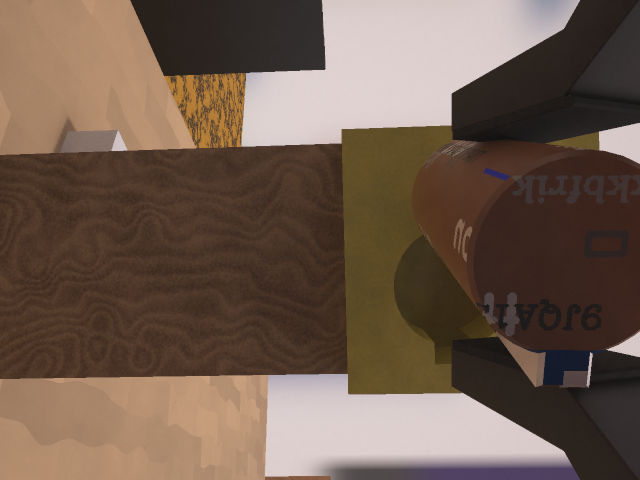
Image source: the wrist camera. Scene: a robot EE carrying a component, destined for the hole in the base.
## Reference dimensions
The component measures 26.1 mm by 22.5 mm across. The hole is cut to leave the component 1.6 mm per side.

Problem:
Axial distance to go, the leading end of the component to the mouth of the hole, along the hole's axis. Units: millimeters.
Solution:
Unclear from nearly end-on: roughly 5 to 17 mm. A side view would help.
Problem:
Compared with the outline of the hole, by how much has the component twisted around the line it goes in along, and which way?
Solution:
Clockwise, 2°.
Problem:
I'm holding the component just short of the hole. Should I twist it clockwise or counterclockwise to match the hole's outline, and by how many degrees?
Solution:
Counterclockwise, 2 degrees.
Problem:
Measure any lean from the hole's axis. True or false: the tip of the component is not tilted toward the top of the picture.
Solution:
False
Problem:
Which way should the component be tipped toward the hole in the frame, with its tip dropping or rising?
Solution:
dropping
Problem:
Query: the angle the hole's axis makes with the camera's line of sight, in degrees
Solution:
12°
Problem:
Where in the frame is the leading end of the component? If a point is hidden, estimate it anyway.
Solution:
(472, 197)
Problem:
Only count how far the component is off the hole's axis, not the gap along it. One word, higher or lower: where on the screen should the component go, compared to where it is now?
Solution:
lower
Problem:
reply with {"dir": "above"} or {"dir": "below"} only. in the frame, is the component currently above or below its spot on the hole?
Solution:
{"dir": "above"}
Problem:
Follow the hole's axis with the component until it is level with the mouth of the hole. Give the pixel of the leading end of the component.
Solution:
(456, 202)
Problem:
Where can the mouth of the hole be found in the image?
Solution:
(454, 286)
